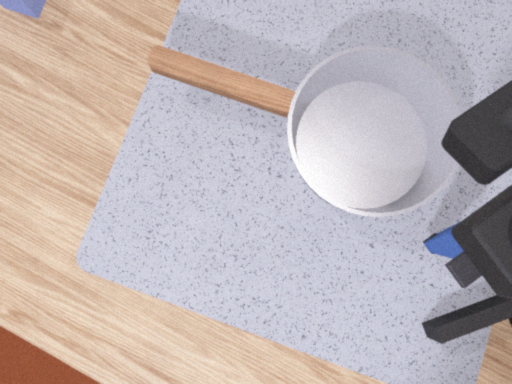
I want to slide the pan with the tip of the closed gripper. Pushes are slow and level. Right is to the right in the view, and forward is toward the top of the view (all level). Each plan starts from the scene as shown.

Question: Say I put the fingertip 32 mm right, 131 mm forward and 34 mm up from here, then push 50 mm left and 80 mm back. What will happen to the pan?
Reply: It slides, and turns clockwise by about 35° (seen from above).

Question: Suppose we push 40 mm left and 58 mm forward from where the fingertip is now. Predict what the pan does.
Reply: It slides along with almost no turn.

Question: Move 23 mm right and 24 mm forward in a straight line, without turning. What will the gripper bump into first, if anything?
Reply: Nothing

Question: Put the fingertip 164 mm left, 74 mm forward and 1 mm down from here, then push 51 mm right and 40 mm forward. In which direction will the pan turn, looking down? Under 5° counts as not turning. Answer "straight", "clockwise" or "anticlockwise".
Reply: clockwise

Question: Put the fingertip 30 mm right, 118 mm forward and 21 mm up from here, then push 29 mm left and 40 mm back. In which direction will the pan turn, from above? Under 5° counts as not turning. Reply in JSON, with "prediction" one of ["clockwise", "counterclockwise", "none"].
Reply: {"prediction": "clockwise"}

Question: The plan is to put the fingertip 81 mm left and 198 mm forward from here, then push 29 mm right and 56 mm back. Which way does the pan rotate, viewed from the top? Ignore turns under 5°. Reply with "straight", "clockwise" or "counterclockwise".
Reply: clockwise

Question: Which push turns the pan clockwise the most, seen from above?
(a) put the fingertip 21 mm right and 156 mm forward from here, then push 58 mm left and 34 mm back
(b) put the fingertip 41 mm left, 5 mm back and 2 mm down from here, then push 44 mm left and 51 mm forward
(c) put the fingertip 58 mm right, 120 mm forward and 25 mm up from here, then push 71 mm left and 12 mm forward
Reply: (b)
